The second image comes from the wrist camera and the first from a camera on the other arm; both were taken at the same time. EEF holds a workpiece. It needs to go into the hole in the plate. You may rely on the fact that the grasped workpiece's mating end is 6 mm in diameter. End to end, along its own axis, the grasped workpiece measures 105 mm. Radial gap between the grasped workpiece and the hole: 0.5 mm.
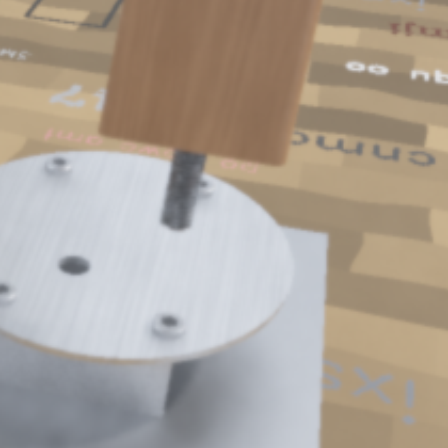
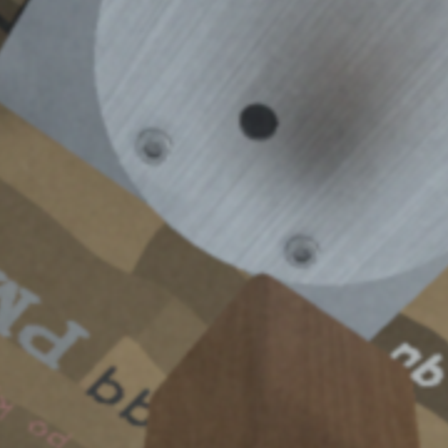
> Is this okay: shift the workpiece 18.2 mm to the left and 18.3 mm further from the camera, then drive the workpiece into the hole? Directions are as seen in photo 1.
Not yet. Swing the workpiece's tail end 2° to the left and 6° nearer to the camera, pivoting on its tip. Then make that move, and guide it straight in.
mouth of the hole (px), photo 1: (74, 265)
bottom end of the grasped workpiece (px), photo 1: (175, 224)
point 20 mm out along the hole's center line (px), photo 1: (82, 185)
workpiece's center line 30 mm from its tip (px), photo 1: (209, 64)
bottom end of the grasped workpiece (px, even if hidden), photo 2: (279, 321)
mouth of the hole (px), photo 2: (258, 122)
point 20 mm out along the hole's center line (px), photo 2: (244, 172)
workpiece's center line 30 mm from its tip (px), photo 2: (279, 427)
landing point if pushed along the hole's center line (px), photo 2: (291, 247)
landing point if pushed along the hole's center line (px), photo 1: (157, 330)
